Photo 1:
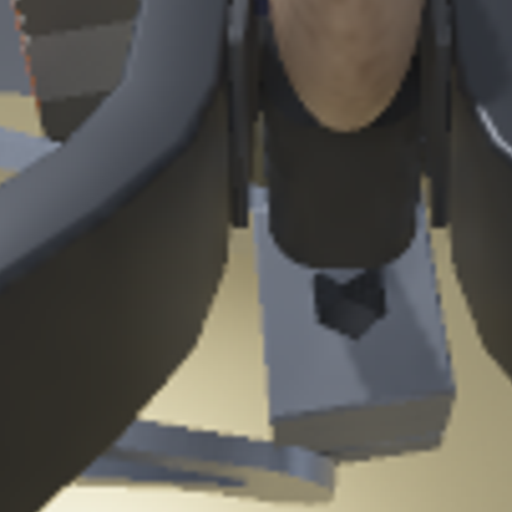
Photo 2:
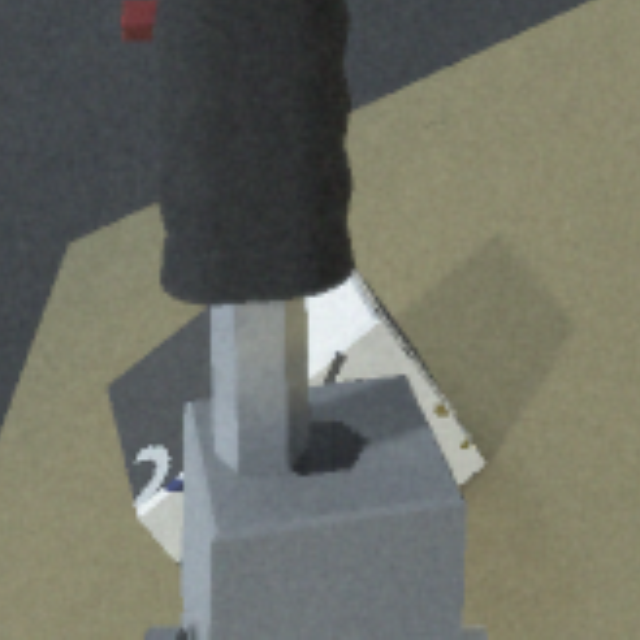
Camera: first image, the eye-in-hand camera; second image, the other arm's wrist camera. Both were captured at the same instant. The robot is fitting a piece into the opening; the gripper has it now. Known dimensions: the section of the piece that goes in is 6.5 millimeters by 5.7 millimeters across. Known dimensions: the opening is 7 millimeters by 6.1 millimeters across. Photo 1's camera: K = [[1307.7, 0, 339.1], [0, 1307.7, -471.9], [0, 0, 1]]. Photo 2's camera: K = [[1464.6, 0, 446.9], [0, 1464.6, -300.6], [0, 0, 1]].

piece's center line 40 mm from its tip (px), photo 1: (345, 32)
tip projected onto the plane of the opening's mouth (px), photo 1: (342, 246)
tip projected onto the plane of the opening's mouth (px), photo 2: (262, 454)
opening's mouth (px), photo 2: (318, 445)
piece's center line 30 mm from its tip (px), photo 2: (251, 23)
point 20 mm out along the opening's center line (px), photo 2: (325, 166)
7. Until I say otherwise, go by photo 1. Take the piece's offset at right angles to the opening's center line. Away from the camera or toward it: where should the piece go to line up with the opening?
Toward it
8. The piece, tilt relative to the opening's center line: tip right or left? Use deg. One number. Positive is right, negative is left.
0.2
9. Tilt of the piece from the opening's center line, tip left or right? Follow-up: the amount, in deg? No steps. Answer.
right, 0.2°
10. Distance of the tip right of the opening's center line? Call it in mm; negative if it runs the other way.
-0.8
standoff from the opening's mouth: 0.3 mm
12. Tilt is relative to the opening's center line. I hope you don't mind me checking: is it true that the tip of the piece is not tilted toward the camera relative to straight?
No
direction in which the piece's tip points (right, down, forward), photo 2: [0.01, 1.00, 0.09]
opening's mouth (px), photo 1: (349, 295)
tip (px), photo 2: (262, 450)
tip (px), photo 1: (342, 245)
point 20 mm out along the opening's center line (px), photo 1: (352, 219)
